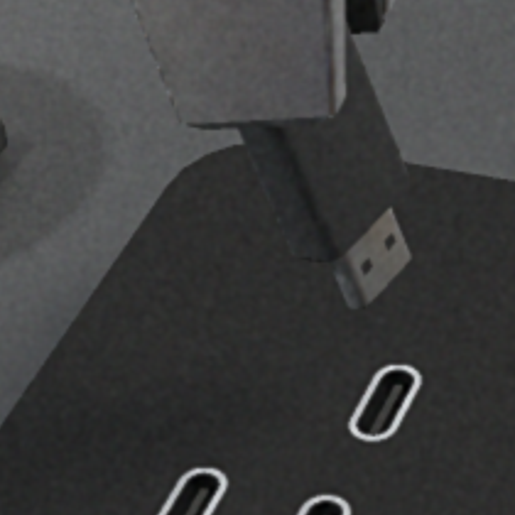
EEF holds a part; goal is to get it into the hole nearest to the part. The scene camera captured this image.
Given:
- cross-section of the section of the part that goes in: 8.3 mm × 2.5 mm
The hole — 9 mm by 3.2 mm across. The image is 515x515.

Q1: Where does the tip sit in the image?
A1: (380,282)

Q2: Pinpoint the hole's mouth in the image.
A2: (385,402)

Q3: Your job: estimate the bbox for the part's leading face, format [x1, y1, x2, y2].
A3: [348, 254, 411, 310]

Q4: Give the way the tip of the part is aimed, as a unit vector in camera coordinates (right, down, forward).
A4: [0.37, 0.84, 0.40]

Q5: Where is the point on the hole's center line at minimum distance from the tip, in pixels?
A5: (375,317)

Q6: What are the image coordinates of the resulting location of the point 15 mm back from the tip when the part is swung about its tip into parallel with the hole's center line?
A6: (364,149)

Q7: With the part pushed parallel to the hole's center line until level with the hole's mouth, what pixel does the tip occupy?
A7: (390,367)

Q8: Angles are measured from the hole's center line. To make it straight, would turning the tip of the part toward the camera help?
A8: No

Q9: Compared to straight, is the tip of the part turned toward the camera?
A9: Yes

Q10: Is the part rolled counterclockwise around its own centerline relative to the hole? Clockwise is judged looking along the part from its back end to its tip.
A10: no

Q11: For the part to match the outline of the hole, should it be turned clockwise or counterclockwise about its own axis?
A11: counterclockwise

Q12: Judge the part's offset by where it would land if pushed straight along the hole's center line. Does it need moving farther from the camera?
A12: No.

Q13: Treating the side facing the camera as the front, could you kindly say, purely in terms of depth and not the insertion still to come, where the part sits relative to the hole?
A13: Behind it

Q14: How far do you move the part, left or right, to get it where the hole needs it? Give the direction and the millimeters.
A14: 0.8 mm left

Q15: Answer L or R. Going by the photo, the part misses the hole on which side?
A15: R
